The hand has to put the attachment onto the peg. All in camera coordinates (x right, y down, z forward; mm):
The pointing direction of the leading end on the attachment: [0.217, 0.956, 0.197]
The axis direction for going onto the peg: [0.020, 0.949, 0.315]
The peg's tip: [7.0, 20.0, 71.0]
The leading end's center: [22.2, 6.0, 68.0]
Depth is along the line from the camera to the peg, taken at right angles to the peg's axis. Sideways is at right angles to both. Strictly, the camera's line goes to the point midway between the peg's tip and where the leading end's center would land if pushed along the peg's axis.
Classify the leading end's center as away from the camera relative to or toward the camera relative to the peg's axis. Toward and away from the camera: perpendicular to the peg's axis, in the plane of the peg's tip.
away

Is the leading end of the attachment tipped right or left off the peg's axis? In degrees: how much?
right, 13 degrees

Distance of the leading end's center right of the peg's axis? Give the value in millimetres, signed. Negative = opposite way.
14.7

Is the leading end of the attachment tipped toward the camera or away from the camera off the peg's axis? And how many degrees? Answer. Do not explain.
toward, 4 degrees
